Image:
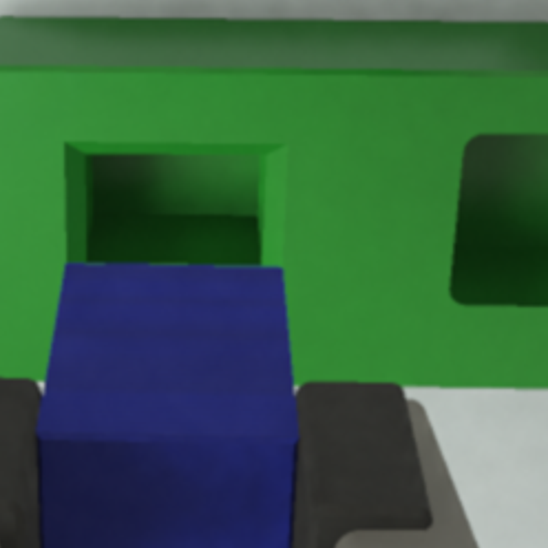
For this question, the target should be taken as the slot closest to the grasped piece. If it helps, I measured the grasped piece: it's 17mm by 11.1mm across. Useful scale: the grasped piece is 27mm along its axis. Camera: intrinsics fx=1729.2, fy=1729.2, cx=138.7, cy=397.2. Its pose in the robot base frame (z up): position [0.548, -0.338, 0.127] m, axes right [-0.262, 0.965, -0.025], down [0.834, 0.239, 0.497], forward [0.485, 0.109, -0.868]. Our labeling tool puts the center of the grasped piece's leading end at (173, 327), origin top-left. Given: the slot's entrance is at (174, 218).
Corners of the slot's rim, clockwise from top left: (84, 160), (267, 162), (262, 273), (85, 271)
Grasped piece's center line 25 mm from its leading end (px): (166, 493)
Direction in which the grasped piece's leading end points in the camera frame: [0.03, -0.48, 0.88]
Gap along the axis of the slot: 34.8 mm
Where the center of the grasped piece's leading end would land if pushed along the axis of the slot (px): (176, 161)
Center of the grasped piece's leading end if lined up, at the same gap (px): (171, 391)
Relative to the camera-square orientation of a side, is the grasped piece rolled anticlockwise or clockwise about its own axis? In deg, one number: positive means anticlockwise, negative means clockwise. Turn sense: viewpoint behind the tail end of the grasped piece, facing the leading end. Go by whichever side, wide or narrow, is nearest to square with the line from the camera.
1
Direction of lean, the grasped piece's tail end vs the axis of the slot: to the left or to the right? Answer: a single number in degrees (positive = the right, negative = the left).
0
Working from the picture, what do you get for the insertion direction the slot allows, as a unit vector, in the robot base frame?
[0.00, 0.00, -1.00]
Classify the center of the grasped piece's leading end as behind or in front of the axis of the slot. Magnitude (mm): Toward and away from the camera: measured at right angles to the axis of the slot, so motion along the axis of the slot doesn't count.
In front, 5.9 mm
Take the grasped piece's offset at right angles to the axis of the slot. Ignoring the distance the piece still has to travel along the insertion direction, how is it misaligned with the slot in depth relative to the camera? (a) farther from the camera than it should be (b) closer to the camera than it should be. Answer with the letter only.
b
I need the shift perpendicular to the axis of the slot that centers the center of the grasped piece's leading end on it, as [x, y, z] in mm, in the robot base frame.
[5.8, 1.5, 0.0]
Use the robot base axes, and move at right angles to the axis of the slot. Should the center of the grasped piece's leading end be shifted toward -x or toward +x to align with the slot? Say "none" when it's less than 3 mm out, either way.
+x
